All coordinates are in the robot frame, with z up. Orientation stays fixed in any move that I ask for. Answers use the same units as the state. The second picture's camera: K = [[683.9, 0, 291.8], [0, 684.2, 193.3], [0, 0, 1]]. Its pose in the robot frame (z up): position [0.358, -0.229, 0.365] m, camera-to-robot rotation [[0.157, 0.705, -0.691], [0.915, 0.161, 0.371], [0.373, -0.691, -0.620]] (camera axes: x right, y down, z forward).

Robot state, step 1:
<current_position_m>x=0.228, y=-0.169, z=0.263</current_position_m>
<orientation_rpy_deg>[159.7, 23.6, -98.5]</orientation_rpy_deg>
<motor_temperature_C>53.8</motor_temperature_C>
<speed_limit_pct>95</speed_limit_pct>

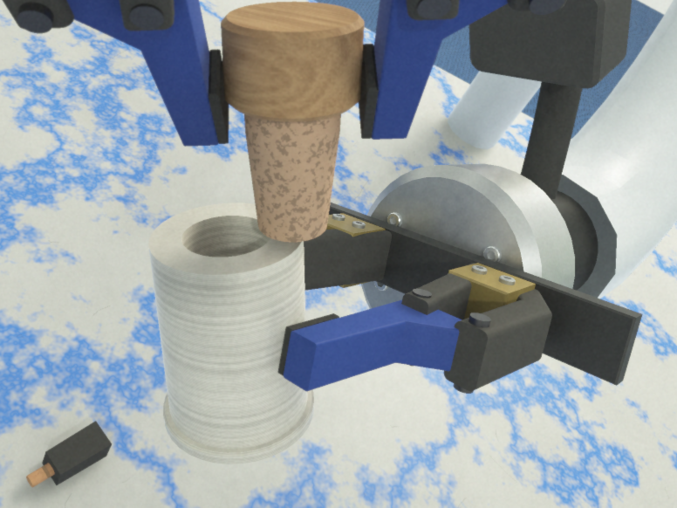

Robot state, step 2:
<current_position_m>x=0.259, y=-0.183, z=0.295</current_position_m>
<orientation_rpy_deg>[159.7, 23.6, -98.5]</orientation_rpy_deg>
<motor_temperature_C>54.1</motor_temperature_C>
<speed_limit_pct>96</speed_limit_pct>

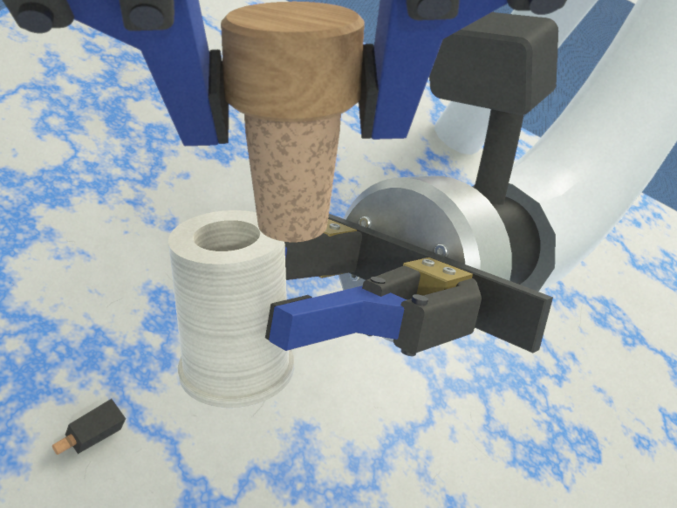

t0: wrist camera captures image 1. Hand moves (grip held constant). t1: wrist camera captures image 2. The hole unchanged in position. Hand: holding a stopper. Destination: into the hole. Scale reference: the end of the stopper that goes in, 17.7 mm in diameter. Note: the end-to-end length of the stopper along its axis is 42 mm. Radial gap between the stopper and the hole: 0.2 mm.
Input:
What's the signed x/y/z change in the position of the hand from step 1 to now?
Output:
x=0.031, y=-0.014, z=0.032
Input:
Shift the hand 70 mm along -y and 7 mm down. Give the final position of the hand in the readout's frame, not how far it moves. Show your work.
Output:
Now at x=0.259, y=-0.183, z=0.295
Move by x=0.000, y=-0.070, z=-0.007
x: 0.259 + 0.000 = 0.259
y: -0.183 - 0.070 = -0.253
z: 0.295 - 0.007 = 0.288
Answer: x=0.259, y=-0.253, z=0.288
